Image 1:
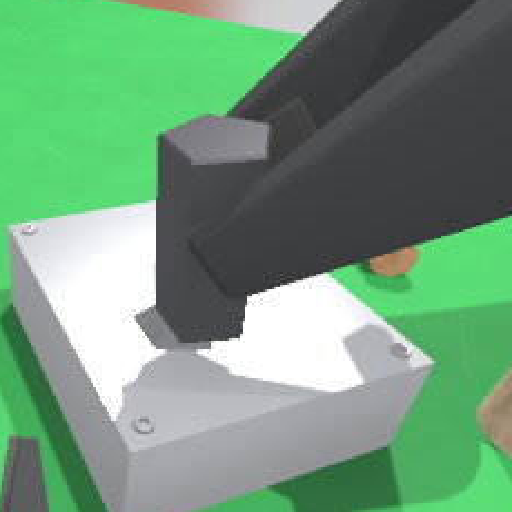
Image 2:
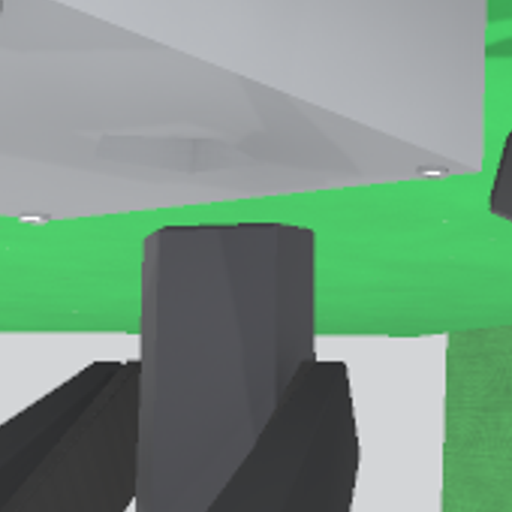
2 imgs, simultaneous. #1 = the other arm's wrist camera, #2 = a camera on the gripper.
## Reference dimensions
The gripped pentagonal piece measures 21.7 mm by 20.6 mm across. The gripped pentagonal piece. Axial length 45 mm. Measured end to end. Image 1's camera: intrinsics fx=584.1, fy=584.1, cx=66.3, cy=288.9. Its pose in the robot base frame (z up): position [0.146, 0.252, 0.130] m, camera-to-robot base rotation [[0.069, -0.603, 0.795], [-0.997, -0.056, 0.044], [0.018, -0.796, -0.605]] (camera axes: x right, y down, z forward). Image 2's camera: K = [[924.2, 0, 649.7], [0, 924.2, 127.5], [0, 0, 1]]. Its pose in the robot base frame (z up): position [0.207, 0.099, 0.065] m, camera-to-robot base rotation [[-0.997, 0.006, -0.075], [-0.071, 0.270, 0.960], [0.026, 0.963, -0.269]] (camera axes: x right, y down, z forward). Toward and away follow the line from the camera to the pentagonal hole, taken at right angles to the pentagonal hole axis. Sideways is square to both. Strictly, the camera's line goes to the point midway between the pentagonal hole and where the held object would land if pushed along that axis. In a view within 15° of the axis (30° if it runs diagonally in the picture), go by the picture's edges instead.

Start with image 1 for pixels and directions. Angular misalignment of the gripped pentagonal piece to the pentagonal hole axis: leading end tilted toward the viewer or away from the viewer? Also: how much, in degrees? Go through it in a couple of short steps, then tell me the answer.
If it were straight, the gripped pentagonal piece would be seen about 52° from end-on
It's seen about 48° from end-on
Its tail end leans 52 - 48 = 4° toward the viewer, so its leading end points away from the viewer
Answer: Away, 4 degrees

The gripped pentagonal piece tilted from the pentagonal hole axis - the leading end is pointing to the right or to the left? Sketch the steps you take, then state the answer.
Leading end at [202, 315]
30 mm back along its center line: [212, 205]
If it were straight, that would be at [226, 202]
The difference has a component of 12.9 px to the left
At about 5.06 px/mm, that's 12.9 / 5.06 = 2.5 mm
Its tail end leans asin(2.5 / 30) = 5° that way, so its leading end points to the right
Answer: Right

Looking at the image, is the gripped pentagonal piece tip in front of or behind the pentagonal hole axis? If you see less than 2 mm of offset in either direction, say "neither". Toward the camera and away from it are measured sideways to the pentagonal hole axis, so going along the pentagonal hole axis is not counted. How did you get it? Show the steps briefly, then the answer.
Image 1: leading end at [202, 315], pentagonal hole at [176, 325]
Image 2: leading end at [228, 229], pentagonal hole at [175, 154]
Let g be the gap along the axis, d the offset away from image 1's camera, and s the offset to the right in image 1
s ≈ 5.8 mm
In image 1 it looks 3.3 mm out along the axis: 0.77 g + 0.64 d - 0.02 s = 3.3
In image 2 it looks 7.2 mm across the axis (right is positive): -0.98 d - 0.2 s = 7.2
Solving: g = 11.5 mm, d = -8.5 mm
Answer: In front

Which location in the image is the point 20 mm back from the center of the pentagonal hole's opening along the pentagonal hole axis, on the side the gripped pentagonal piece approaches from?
[187, 261]

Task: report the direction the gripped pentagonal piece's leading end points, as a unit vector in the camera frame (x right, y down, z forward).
[0.08, 0.77, 0.63]

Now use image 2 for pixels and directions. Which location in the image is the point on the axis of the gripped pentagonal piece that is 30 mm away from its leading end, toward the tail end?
[225, 463]

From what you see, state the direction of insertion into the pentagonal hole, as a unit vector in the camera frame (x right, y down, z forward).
[-0.03, -0.96, 0.27]

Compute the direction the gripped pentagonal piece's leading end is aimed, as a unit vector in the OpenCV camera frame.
[-0.07, -0.98, 0.17]

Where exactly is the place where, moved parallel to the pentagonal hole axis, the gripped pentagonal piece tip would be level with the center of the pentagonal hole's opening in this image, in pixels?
[236, 147]

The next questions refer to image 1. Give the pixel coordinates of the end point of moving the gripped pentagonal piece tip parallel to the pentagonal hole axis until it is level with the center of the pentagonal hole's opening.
[195, 351]

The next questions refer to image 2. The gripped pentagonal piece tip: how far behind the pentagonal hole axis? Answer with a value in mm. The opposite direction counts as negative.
-7.1

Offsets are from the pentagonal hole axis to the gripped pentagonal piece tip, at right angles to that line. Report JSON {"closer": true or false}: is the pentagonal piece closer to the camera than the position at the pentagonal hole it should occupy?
{"closer": true}

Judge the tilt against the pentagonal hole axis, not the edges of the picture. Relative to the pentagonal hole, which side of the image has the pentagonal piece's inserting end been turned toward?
Left

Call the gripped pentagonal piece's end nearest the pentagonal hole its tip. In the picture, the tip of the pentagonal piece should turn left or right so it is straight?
right
